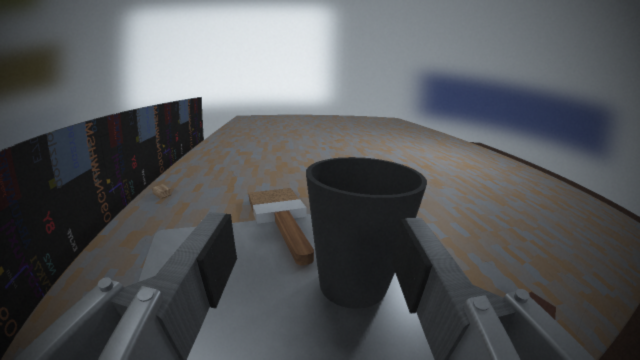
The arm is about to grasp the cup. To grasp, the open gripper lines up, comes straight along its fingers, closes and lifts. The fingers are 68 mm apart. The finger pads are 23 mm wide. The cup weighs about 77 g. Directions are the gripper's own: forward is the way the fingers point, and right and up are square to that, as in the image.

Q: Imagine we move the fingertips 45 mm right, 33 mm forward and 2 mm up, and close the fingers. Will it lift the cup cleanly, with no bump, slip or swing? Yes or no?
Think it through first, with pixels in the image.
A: Open fingertips: (337, 204) and (454, 205)
Their height above the table: 98 mm
Way in: clear.
Between the pads: nothing. They close 4 mm short of it.
Answer: No
